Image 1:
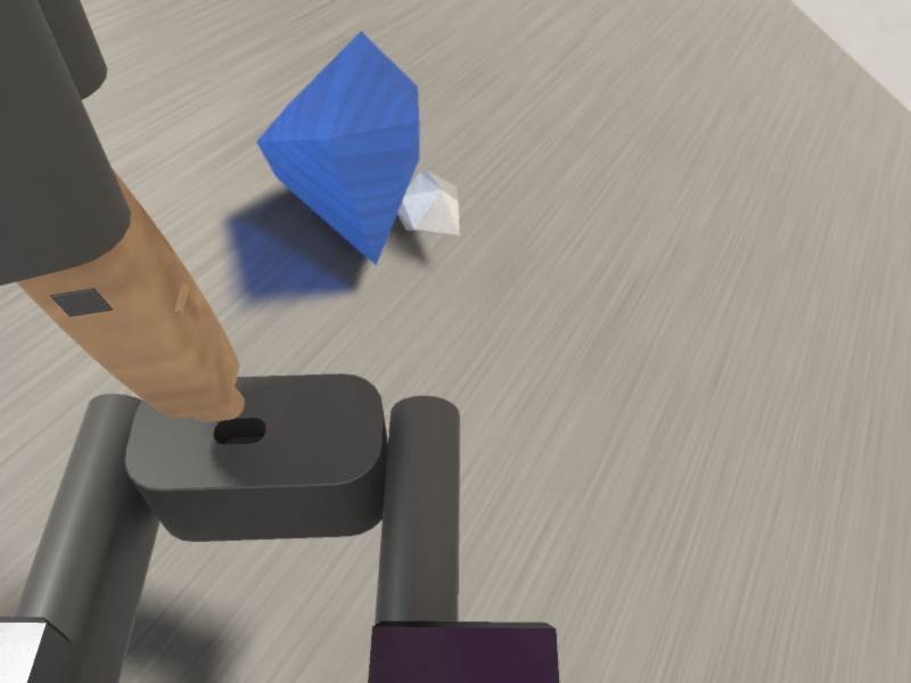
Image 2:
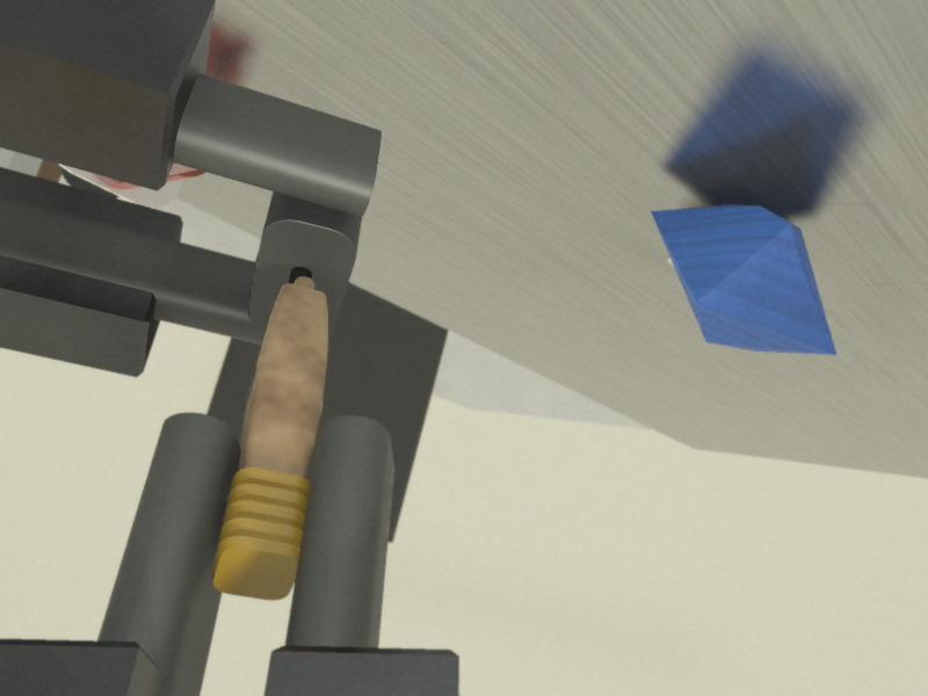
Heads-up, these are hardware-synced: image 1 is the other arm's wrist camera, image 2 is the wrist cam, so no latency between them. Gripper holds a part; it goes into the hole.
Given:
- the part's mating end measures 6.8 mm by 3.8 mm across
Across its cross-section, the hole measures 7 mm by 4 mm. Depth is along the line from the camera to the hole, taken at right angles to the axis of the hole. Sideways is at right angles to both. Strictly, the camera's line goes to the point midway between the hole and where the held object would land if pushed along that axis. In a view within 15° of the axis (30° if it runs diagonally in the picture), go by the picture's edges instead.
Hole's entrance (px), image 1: (239, 431)
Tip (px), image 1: (221, 409)
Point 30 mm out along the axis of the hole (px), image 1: (176, 282)
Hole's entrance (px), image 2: (300, 279)
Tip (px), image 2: (302, 290)
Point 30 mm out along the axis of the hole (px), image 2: (273, 406)
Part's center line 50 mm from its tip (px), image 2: (269, 493)
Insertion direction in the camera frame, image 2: [0.02, -0.78, 0.63]
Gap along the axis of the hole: 4.2 mm
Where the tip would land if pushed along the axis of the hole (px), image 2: (305, 274)
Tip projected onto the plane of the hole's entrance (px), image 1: (228, 425)
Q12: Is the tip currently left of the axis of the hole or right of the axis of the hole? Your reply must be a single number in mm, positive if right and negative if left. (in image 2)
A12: 0.9
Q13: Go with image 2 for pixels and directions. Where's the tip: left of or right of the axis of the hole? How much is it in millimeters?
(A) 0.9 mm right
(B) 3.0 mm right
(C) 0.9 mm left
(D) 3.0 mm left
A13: A
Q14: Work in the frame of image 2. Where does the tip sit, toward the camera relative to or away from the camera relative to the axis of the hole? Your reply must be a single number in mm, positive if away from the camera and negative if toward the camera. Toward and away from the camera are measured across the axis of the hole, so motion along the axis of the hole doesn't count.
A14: -1.6
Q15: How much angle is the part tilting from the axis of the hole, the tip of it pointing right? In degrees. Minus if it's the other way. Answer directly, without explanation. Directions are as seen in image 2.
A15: -1.1
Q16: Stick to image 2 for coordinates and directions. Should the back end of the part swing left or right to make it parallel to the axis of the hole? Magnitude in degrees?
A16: Left, 1.1°
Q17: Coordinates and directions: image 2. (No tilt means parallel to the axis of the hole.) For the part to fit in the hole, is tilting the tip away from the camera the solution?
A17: No
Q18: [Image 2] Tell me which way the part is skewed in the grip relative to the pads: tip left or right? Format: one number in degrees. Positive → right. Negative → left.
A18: -4.6
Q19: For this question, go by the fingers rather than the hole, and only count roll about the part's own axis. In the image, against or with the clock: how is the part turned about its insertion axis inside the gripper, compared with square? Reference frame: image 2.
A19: with the clock
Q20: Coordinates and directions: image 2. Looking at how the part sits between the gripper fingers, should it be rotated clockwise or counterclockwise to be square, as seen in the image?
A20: Counterclockwise
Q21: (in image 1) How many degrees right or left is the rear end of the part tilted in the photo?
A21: 11.1° left.
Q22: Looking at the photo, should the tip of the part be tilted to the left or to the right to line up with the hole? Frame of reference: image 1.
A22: To the left.
